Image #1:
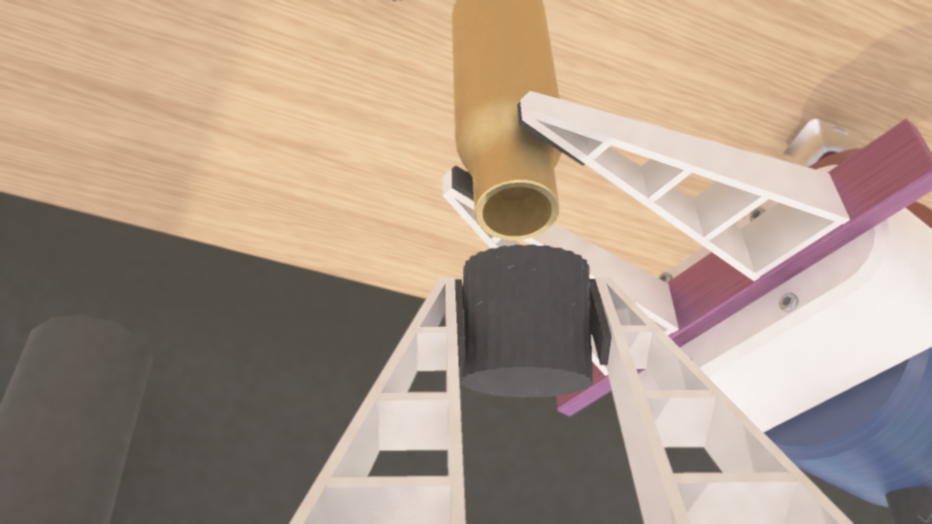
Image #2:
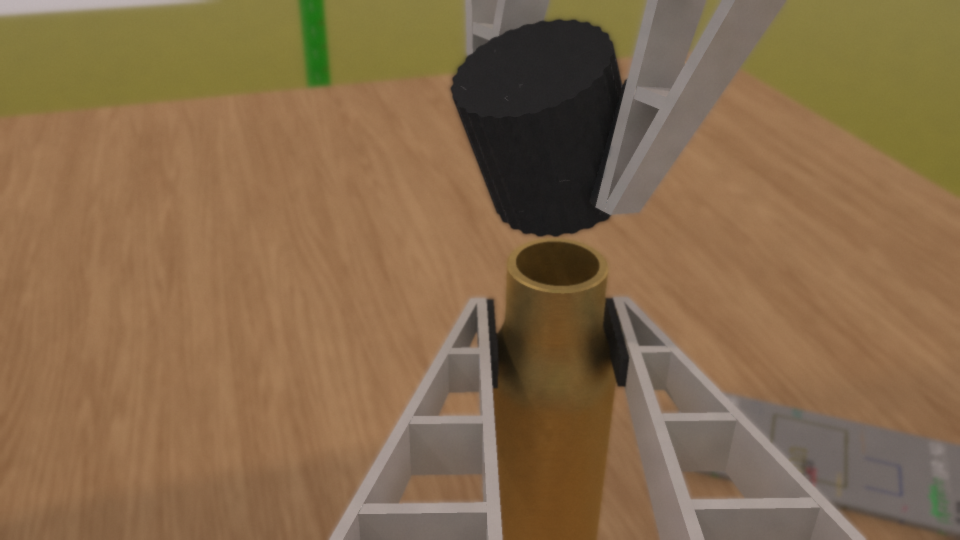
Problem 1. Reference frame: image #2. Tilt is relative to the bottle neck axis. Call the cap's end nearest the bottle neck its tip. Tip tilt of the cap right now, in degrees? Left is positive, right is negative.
-16°
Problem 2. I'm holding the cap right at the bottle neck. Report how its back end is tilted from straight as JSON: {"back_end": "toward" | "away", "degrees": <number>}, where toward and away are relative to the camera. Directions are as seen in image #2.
{"back_end": "toward", "degrees": 13}
